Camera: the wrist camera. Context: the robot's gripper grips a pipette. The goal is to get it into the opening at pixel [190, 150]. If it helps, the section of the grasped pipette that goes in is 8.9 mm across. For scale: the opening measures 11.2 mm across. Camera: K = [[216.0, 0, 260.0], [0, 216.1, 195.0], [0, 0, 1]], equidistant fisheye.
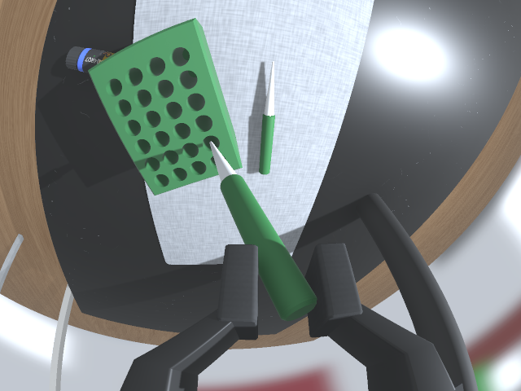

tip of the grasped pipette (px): (210, 142)
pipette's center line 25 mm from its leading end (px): (219, 160)
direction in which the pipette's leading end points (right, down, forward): [-0.38, -0.58, 0.72]
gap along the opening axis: 0.3 mm
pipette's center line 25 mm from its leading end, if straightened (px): (210, 162)
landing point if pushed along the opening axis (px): (210, 142)
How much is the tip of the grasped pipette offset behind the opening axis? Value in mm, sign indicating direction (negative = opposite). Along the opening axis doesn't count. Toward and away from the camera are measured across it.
-7.2
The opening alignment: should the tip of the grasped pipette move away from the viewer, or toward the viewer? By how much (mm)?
7.2 mm away
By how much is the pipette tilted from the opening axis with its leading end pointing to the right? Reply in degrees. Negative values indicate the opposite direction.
-11
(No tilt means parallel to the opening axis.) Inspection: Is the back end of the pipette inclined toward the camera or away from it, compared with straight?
The back end is inclined 4° toward the camera.
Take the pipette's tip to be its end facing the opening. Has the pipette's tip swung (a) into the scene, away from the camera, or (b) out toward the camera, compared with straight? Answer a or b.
a
